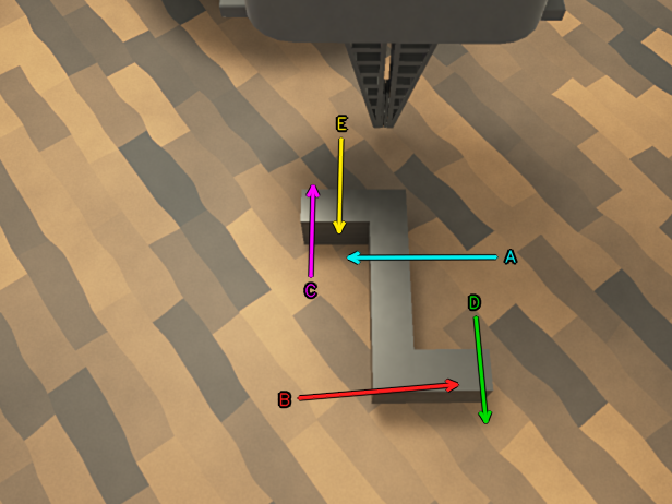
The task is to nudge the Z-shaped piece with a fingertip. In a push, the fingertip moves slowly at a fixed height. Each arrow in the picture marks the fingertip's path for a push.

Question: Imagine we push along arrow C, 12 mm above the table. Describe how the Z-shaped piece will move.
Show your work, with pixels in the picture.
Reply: The push goes from (310, 275) to (313, 186).
In the picture, it goes mostly up.
The center of mass is at (389, 292).
The push's line passes left of the center of mass.
Pushing up, left of the center of mass, turns it clockwise.
Answer: It slides, and turns clockwise by about 15° (seen from above).
